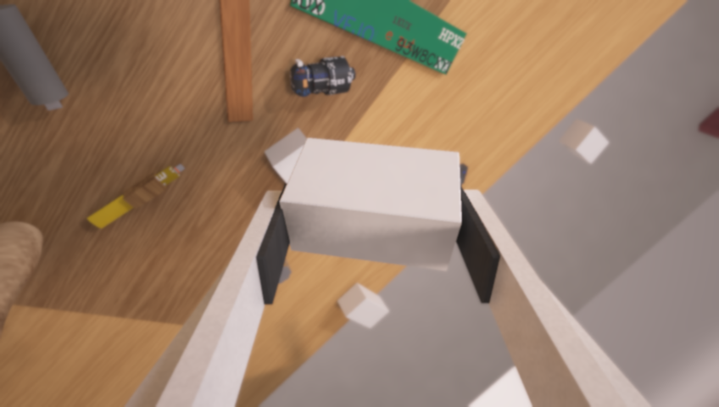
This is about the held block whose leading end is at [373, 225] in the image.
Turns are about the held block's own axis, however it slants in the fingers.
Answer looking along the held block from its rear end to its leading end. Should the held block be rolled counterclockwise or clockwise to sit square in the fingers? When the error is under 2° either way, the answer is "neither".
Counterclockwise
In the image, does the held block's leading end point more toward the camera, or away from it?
Away
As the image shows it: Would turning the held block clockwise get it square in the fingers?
No
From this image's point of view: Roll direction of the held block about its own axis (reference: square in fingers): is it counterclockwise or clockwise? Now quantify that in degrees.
Clockwise, 10°
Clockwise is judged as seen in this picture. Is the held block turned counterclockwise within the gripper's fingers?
No
